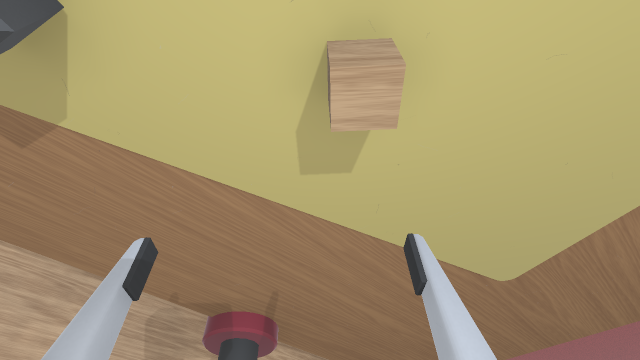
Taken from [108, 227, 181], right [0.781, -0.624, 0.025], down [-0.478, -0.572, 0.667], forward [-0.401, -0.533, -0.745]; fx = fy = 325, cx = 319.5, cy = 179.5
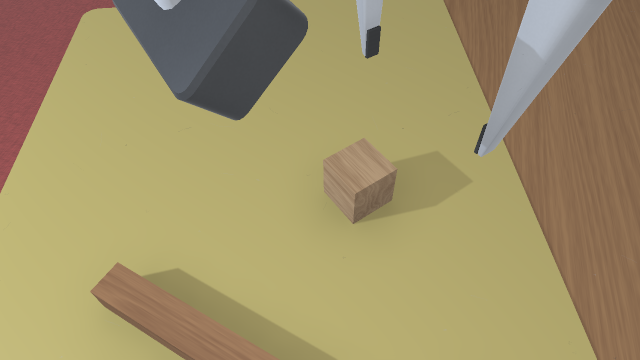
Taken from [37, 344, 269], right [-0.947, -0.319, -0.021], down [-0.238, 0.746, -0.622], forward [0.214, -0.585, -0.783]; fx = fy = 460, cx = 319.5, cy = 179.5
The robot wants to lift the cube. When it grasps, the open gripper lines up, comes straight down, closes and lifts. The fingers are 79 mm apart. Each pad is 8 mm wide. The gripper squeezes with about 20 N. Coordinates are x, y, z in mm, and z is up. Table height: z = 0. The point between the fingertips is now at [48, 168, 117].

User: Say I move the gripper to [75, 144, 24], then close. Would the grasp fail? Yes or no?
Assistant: No

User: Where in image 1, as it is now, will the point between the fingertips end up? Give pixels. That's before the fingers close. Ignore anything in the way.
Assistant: [360, 102]

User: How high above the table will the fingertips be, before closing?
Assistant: 24 mm

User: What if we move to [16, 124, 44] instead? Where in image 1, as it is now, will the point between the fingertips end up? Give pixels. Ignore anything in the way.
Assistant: [301, 198]

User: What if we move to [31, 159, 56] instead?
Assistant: [278, 163]

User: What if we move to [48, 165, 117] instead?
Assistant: [288, 246]

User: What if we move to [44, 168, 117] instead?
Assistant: [273, 246]
